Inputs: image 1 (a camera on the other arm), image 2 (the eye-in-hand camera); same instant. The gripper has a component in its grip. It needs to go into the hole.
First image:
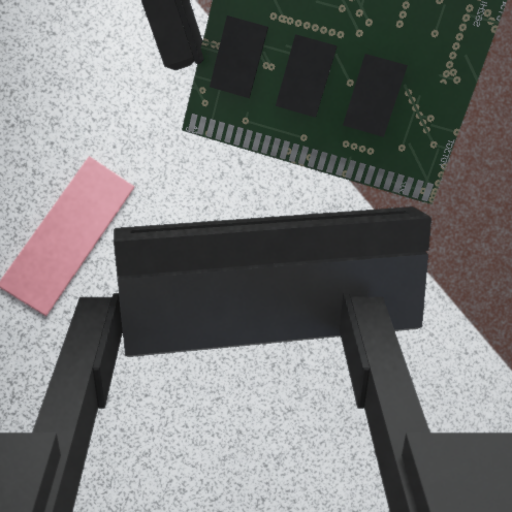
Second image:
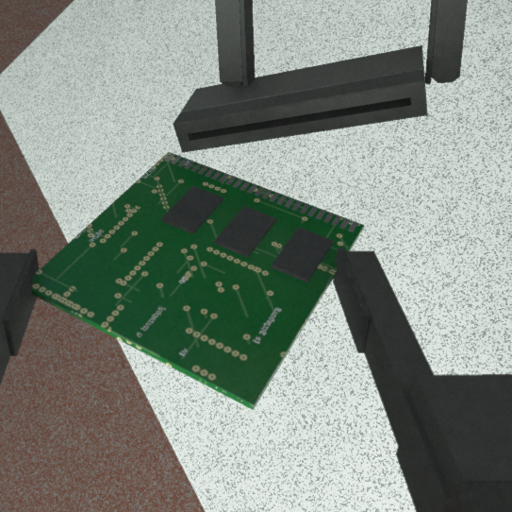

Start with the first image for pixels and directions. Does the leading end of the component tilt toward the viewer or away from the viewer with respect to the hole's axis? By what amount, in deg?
5° toward
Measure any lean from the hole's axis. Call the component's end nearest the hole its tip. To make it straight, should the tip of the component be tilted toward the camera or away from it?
The tip should be tilted 5° away from the camera.
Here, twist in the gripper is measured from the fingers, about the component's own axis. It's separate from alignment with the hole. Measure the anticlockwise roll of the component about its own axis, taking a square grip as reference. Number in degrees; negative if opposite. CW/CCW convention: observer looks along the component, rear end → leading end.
0
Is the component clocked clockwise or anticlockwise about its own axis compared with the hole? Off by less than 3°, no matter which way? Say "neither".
clockwise
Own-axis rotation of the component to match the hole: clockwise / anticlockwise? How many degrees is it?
20° anticlockwise
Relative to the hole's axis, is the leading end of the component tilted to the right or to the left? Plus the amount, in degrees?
17° left
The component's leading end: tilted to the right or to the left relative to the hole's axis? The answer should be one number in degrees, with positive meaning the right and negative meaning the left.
-17
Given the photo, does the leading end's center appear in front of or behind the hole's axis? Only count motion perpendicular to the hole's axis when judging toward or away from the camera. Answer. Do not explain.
behind
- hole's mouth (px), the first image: [272, 221]
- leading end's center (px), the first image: [304, 166]
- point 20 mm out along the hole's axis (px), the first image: [272, 113]
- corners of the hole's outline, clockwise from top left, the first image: [132, 230], [403, 210], [407, 213], [133, 233]
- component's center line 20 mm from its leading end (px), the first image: [334, 67]
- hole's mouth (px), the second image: [292, 120]
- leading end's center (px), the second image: [260, 188]
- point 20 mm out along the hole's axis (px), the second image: [279, 160]
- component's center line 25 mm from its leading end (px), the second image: [209, 248]
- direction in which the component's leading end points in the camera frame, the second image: [0.52, -0.59, 0.62]
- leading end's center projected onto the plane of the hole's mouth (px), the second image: [265, 173]
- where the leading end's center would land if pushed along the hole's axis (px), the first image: [304, 202]
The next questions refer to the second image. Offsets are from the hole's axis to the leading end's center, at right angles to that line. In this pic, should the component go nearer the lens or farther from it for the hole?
Nearer
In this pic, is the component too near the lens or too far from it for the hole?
Too far
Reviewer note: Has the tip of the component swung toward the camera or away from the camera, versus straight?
The tip has swung 9° toward the camera.
